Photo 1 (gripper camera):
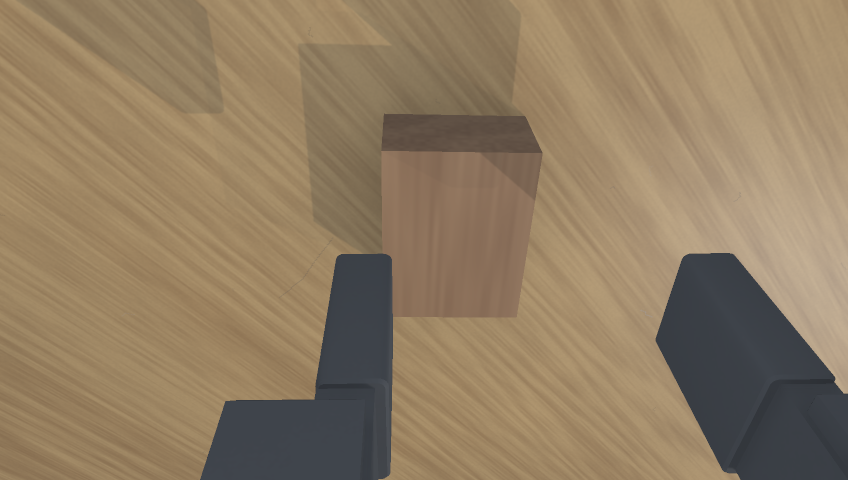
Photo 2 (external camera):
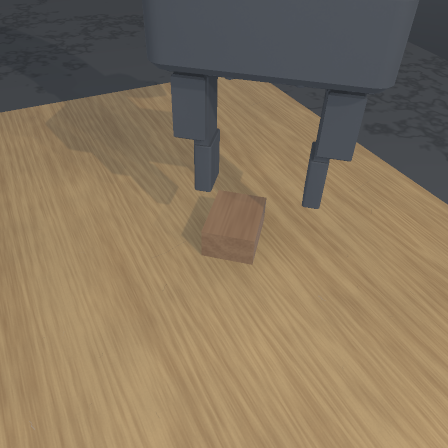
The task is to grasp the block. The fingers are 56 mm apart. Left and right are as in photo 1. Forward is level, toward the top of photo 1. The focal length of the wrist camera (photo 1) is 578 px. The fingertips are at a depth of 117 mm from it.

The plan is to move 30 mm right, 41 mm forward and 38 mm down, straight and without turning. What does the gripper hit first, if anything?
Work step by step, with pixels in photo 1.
Path of the gripper's tip: (531, 300) to (652, 39)
Height above the table: 43 mm to 5 mm
After 38 mm, a finger hits the block at (426, 181).
Answer: The block

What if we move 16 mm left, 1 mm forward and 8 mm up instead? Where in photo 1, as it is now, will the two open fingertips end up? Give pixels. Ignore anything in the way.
(308, 323) and (603, 321)

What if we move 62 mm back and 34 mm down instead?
(400, 384) and (578, 383)
